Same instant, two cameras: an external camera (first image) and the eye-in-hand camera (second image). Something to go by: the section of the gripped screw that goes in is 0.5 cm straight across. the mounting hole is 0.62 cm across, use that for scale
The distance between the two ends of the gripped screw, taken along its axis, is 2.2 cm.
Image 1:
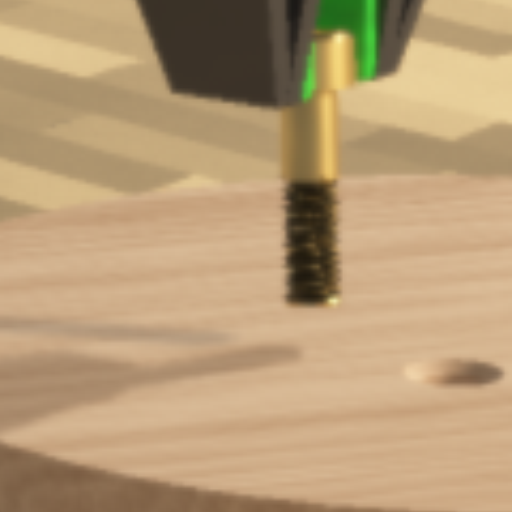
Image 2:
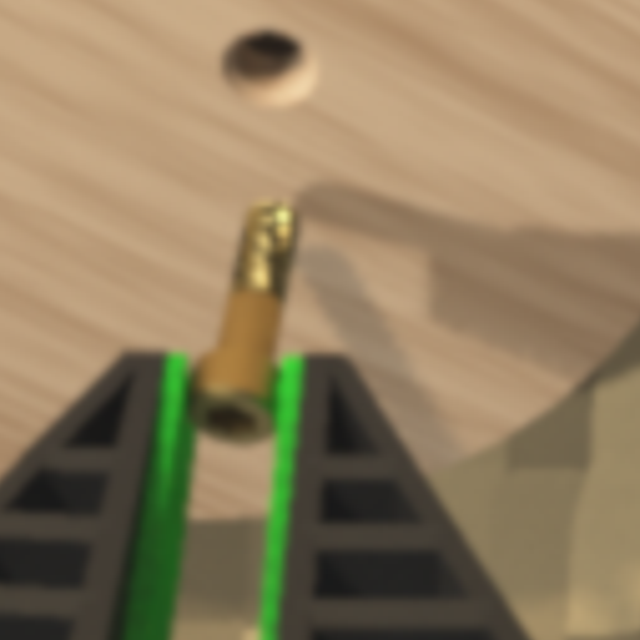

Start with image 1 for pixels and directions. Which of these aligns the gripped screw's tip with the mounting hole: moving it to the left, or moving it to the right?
right
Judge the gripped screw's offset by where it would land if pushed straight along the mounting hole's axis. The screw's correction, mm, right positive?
11.6 mm
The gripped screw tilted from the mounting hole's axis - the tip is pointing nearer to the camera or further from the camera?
nearer
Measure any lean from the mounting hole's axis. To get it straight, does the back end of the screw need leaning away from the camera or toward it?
Toward the camera
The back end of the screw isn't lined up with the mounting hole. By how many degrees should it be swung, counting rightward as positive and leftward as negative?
+3°
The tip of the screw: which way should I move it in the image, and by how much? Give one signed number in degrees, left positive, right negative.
3°
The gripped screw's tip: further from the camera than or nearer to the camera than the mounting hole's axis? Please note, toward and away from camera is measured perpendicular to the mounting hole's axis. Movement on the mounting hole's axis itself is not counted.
further
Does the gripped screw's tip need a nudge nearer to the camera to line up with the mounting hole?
yes
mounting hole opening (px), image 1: (454, 372)
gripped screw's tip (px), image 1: (313, 304)
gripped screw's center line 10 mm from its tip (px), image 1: (310, 181)
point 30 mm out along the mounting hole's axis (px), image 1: (466, 2)
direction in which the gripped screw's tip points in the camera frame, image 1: [0.03, 0.98, 0.19]
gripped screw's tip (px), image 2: (273, 218)
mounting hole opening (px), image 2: (269, 67)
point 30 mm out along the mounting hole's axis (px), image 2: (238, 313)
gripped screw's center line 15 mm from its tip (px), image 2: (245, 351)
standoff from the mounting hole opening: 3.5 mm
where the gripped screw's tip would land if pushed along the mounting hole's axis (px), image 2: (276, 193)
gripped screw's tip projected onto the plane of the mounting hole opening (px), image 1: (312, 345)
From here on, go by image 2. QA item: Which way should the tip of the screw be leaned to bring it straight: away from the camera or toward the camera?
The tip should be leaned 7° away from the camera.
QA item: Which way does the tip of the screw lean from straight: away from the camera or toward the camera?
The tip leans 7° toward the camera.
